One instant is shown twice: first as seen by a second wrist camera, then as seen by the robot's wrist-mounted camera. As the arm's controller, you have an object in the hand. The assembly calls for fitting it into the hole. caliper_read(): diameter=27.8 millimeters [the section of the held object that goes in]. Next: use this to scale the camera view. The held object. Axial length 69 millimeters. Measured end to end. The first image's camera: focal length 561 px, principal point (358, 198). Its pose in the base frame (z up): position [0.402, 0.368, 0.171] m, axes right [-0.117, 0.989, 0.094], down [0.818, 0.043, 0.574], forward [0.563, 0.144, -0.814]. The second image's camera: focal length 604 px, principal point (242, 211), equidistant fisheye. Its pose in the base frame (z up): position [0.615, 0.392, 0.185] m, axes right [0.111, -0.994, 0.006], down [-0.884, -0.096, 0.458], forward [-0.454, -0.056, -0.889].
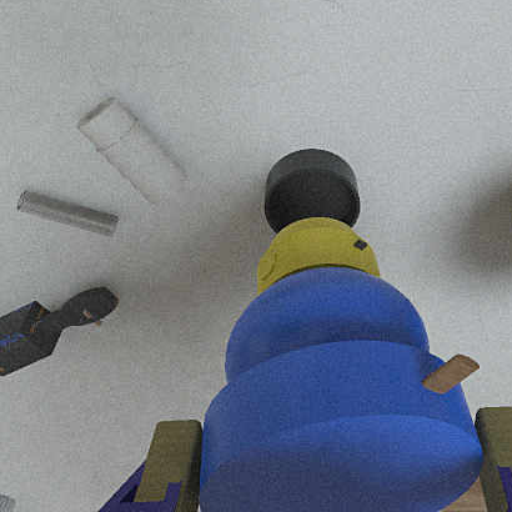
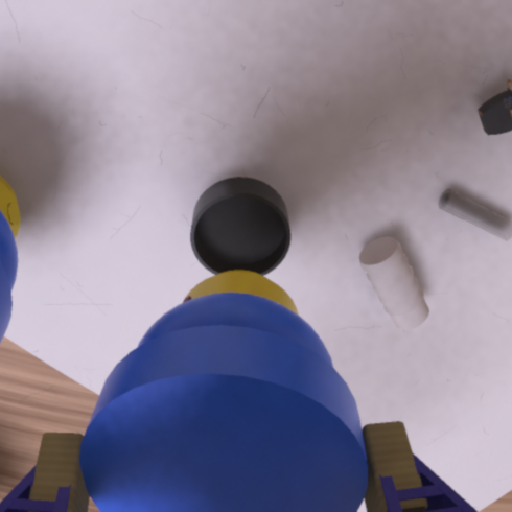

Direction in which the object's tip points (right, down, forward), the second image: [0.05, -0.37, 0.93]
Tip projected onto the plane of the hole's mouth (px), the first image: (312, 192)
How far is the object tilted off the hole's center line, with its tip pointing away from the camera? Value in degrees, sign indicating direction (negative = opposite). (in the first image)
-5
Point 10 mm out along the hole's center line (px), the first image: (313, 226)
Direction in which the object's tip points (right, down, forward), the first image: [-0.15, -0.64, 0.75]
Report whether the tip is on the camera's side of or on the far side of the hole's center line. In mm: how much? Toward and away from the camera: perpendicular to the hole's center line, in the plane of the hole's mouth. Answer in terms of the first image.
Camera's side, 6.7 mm
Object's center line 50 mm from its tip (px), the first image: (335, 405)
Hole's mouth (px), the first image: (312, 208)
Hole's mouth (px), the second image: (240, 238)
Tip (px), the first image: (315, 250)
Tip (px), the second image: (240, 309)
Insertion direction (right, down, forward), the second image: [-0.01, -0.46, 0.89]
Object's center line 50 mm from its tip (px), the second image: (228, 425)
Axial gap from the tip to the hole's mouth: 30.2 mm
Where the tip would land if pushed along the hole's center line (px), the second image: (240, 256)
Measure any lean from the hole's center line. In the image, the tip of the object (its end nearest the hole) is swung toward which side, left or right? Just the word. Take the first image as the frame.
left
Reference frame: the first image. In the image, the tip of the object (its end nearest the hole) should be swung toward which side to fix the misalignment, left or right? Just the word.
right
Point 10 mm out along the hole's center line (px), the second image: (240, 254)
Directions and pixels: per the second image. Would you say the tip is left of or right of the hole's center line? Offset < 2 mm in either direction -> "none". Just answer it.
none
